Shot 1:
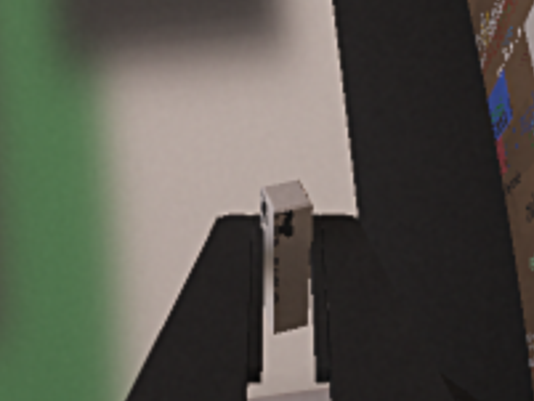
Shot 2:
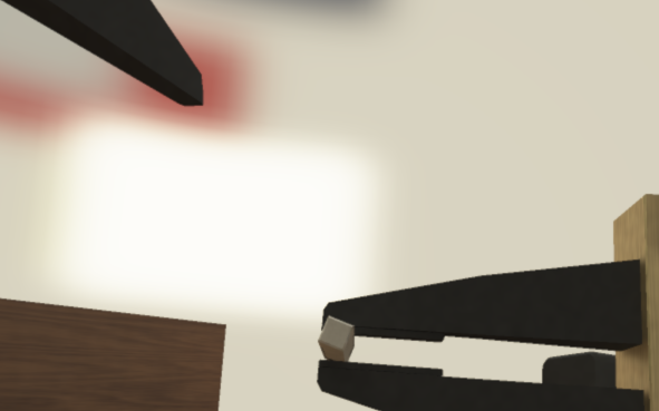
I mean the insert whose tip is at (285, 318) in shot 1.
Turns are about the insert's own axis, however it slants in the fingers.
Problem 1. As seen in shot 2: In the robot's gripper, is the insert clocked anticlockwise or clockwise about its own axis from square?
clockwise

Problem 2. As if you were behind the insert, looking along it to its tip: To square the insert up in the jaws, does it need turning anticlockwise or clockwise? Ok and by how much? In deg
18° clockwise
